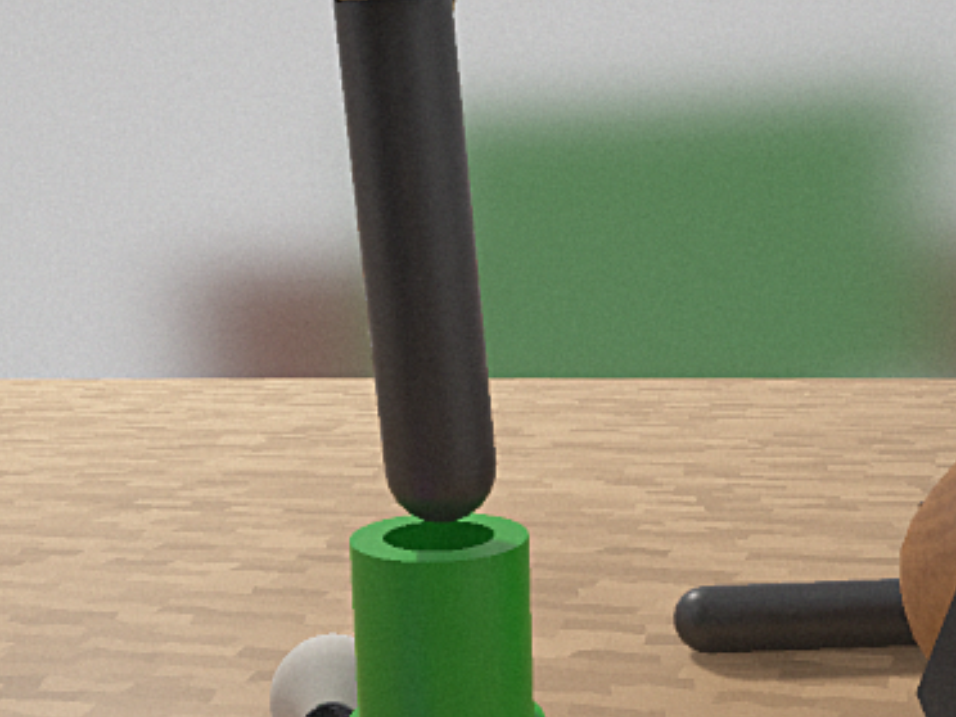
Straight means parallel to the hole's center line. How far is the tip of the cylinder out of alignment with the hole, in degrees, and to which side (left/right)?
3 degrees, right

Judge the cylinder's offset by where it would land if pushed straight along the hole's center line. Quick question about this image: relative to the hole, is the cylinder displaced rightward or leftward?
It's displaced rightward.

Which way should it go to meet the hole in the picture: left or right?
Left

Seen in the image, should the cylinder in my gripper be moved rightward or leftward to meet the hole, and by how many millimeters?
Leftward, 1.3 mm
